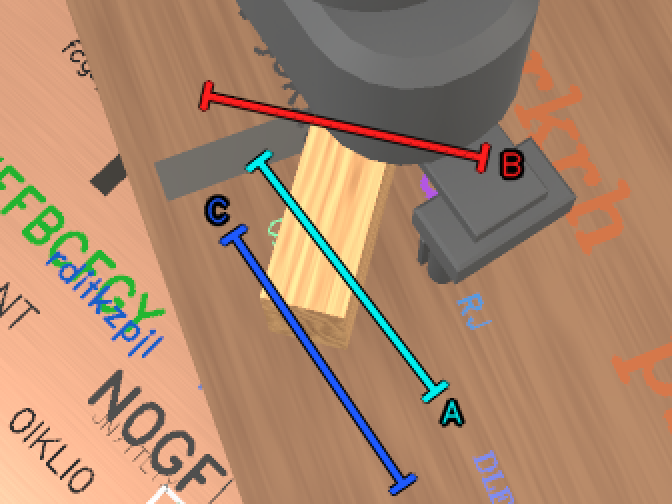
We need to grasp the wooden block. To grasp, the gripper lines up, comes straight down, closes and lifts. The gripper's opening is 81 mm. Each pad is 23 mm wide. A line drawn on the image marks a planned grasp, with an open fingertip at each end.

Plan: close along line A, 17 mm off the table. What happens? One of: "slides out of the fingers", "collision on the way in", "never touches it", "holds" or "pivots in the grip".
holds
